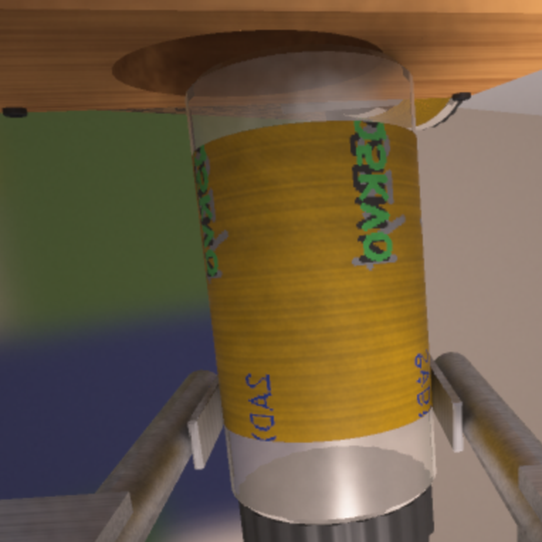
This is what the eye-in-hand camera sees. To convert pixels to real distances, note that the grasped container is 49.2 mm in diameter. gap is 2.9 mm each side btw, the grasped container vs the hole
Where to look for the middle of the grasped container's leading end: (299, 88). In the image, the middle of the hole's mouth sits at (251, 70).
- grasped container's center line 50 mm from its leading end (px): (319, 315)
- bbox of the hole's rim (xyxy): [111, 30, 383, 96]
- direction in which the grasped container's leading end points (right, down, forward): [-0.09, -0.99, -0.15]
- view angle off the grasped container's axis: 72°
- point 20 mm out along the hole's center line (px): (261, 171)
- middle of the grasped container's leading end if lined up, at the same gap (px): (253, 87)
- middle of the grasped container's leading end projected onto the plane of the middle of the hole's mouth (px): (297, 72)
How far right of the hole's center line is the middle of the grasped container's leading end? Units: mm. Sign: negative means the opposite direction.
9.7
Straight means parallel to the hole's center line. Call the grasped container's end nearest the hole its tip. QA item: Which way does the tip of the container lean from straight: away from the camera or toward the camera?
The tip leans 7° away from the camera.
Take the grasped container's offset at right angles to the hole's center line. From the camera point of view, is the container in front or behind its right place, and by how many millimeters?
Behind, 4.5 mm
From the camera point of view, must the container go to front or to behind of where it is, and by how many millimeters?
To front, 4.5 mm
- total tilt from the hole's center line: 7°
